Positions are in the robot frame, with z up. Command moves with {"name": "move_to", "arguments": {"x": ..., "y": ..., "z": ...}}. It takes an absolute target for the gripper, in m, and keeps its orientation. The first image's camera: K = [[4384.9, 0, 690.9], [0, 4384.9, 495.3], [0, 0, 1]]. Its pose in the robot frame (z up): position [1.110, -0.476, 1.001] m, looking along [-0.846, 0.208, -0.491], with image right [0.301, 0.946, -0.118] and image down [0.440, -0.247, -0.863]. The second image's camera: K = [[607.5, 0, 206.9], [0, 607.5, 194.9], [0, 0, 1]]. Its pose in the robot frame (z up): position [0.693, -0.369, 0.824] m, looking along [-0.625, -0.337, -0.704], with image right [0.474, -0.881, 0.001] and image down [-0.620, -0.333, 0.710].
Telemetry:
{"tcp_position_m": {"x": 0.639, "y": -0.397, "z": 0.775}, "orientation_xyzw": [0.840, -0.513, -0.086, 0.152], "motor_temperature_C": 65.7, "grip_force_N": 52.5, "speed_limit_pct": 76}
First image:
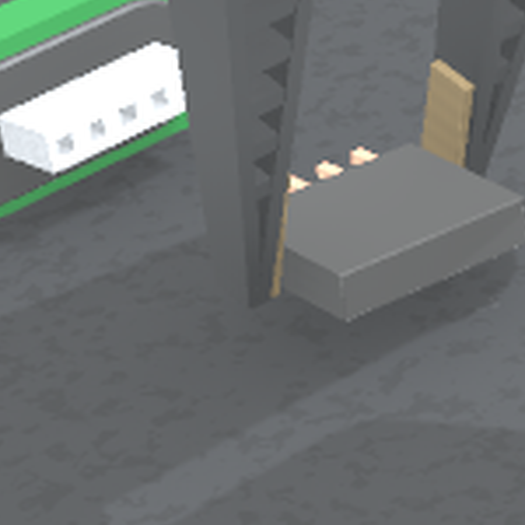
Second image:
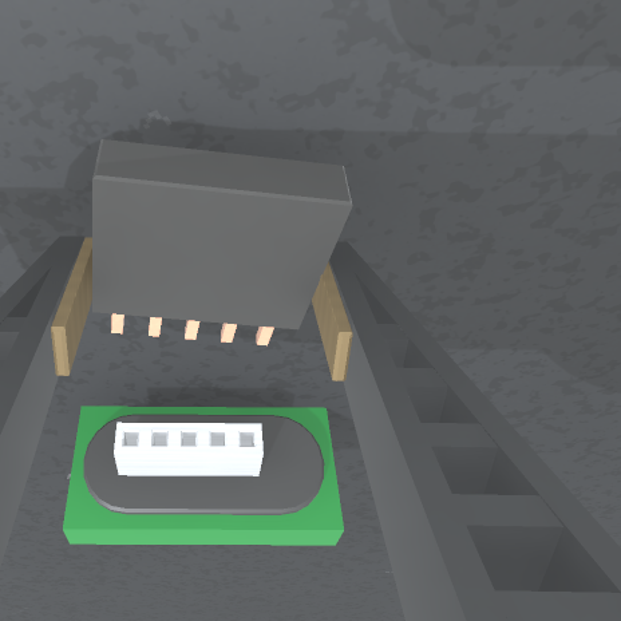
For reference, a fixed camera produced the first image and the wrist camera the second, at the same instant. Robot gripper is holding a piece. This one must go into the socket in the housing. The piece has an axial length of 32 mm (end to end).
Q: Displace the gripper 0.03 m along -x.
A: {"name": "move_to", "arguments": {"x": 0.609, "y": -0.397, "z": 0.775}}

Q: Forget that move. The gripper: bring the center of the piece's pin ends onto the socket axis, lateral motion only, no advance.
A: {"name": "move_to", "arguments": {"x": 0.639, "y": -0.397, "z": 0.776}}
